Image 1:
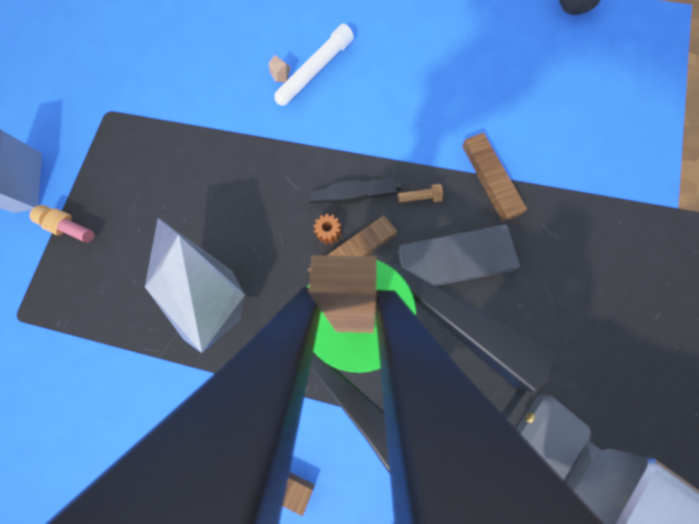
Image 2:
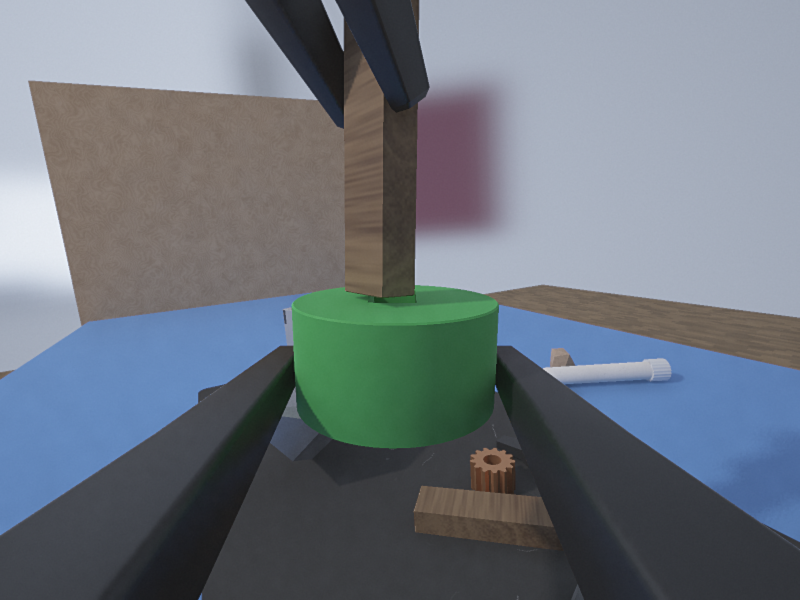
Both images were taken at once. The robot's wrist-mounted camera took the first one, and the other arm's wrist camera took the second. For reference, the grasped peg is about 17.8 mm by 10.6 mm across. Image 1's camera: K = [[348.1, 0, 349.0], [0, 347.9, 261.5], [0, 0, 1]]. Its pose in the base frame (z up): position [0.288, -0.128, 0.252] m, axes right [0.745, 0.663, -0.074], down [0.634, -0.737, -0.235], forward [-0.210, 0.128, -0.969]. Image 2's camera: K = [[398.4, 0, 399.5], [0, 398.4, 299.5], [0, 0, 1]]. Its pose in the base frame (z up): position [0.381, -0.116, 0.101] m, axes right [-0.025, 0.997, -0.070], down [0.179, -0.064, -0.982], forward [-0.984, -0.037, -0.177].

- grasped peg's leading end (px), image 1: [355, 321]
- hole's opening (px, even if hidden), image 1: [349, 306]
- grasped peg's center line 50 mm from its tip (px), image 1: [349, 297]
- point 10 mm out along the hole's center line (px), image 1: [349, 303]
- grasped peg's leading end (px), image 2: [378, 293]
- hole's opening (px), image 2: [393, 296]
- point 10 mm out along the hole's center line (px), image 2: [393, 261]
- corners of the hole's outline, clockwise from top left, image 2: [374, 290], [415, 290], [416, 303], [367, 302]
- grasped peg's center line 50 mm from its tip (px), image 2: [379, 100]
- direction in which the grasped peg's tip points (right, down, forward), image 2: [-0.01, 0.99, 0.13]
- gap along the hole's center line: 1.9 mm
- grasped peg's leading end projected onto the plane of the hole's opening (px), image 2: [378, 300]
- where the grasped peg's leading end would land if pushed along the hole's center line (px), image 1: [355, 321]
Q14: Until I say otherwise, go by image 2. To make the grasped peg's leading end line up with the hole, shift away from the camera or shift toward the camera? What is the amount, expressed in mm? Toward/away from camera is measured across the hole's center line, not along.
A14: away, 6.8 mm
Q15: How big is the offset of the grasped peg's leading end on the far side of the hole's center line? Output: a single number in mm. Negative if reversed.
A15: -6.8
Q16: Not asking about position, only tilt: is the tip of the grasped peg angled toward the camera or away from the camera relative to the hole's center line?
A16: toward
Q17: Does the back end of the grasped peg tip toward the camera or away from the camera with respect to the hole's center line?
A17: away
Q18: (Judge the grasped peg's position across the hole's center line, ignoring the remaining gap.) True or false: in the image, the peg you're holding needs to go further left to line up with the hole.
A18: False
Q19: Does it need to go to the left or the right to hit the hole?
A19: right
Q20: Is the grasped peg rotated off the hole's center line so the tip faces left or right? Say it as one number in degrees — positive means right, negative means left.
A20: -1
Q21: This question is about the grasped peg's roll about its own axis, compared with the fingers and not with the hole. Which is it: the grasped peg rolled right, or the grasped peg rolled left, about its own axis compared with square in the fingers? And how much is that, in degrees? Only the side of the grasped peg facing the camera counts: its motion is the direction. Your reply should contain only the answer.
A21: 0°
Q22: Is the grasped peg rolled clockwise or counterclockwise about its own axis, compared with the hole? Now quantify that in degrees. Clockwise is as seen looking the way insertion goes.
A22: counterclockwise, 40°
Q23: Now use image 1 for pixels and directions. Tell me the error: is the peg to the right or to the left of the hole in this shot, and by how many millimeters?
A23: To the right, 2.7 millimeters
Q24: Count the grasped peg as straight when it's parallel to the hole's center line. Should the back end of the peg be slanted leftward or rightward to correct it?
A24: It should be slanted rightward.
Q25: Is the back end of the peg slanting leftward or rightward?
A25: It slants leftward.
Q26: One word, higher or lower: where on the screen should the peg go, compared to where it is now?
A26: higher
